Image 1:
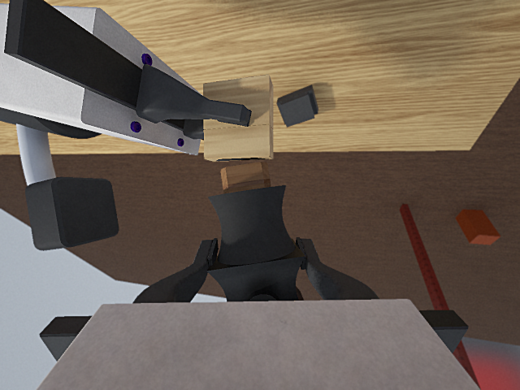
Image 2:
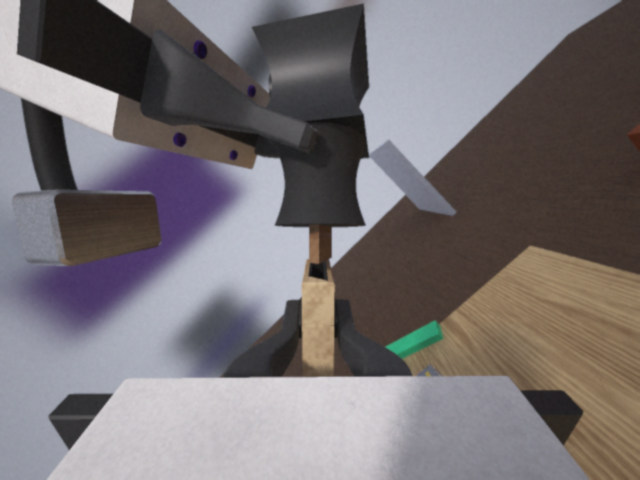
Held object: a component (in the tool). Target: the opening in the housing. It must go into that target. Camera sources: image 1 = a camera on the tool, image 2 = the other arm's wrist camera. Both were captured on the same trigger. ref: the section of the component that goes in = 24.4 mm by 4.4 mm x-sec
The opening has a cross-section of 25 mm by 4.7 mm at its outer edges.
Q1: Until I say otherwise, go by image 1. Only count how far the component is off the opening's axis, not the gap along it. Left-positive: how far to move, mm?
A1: 2 mm
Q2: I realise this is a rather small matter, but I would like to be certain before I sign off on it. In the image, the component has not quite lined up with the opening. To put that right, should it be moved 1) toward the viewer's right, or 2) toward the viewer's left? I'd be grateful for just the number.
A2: 2
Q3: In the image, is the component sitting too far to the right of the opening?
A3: Yes
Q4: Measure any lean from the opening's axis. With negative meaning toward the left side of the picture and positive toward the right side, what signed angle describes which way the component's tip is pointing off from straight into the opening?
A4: -8.0°
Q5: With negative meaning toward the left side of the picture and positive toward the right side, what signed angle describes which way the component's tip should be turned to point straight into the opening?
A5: +8.0°
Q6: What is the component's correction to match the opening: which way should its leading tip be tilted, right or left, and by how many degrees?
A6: Right, 8.0 degrees
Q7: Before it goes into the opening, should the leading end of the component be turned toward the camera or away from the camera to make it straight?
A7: toward
